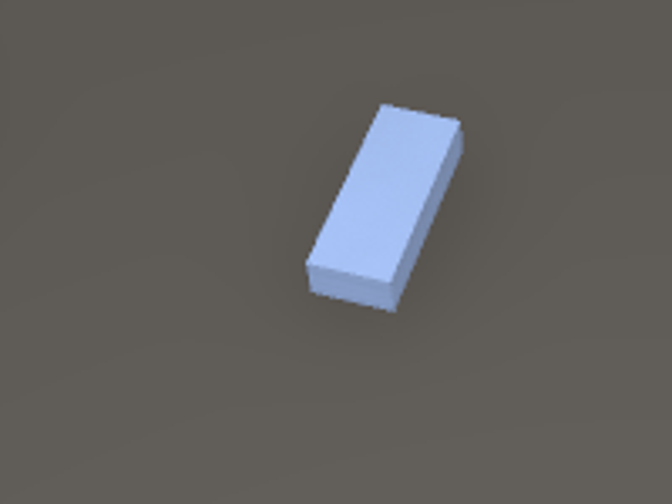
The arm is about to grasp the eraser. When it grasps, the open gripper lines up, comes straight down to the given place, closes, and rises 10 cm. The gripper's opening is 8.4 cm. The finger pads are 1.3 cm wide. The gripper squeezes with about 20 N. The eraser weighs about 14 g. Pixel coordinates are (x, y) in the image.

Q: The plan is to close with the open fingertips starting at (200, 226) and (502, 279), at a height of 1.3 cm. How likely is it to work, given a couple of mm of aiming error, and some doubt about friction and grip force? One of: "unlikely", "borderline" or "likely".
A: borderline
